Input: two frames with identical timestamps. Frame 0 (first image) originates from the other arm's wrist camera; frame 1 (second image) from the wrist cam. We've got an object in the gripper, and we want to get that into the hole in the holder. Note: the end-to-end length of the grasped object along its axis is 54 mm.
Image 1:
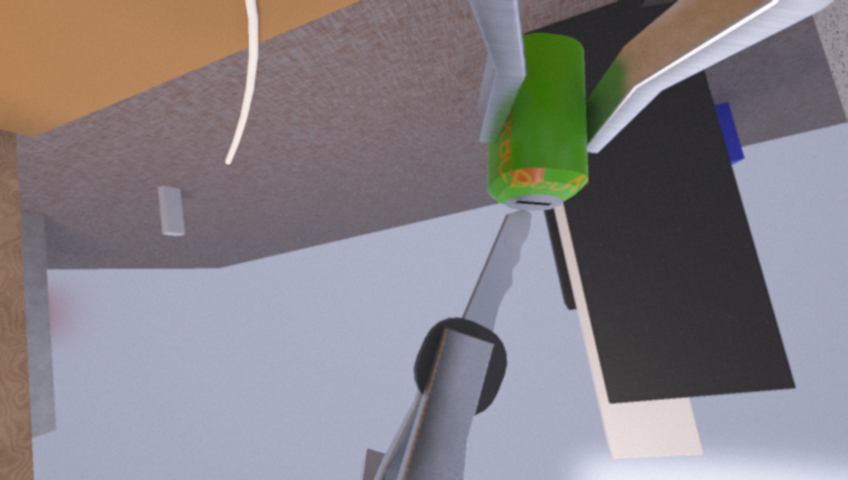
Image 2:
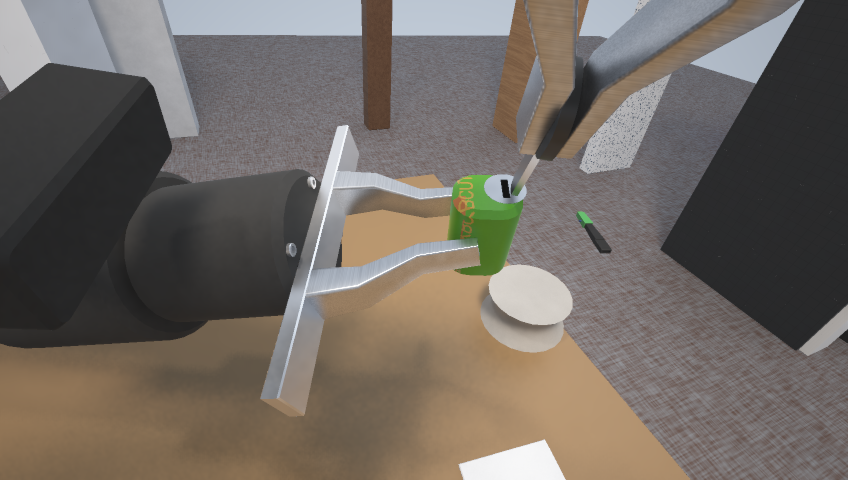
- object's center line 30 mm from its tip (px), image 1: (482, 315)
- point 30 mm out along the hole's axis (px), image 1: (534, 318)

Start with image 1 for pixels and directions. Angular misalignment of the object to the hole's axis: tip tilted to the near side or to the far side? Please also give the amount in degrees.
far side, 8.1°

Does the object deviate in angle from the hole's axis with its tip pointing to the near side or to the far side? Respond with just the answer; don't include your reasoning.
far side
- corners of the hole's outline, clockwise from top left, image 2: (500, 179), (507, 179), (510, 198), (502, 197)
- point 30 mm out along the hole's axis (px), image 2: (524, 112)
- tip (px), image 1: (525, 211)
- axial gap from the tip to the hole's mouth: 1.9 mm
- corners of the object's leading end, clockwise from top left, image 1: (519, 210), (523, 208), (531, 213), (527, 214)
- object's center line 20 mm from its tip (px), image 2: (529, 158)

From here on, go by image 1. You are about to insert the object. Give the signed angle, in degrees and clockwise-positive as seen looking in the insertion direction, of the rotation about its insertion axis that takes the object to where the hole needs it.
-9.5°
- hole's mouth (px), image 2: (505, 188)
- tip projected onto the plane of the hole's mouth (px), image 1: (525, 205)

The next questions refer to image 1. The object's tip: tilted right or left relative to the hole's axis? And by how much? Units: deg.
right, 20.5°

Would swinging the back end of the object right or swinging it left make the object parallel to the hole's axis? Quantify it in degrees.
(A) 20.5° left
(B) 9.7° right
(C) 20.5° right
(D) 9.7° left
C
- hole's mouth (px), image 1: (533, 203)
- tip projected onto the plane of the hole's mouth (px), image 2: (512, 191)
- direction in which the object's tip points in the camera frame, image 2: [-0.01, 0.29, 0.96]
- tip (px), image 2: (513, 187)

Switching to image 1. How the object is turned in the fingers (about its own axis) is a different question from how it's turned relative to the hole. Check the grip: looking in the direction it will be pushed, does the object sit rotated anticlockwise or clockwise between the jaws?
It sits rotated clockwise between the jaws.

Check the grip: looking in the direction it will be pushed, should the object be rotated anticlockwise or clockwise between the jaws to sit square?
It should be rotated anticlockwise between the jaws.

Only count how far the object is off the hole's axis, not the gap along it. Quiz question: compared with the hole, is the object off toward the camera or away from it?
Away from it

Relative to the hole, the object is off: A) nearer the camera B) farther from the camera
B

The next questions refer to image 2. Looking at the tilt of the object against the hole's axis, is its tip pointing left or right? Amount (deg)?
left, 6.1°

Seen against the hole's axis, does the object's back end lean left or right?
right
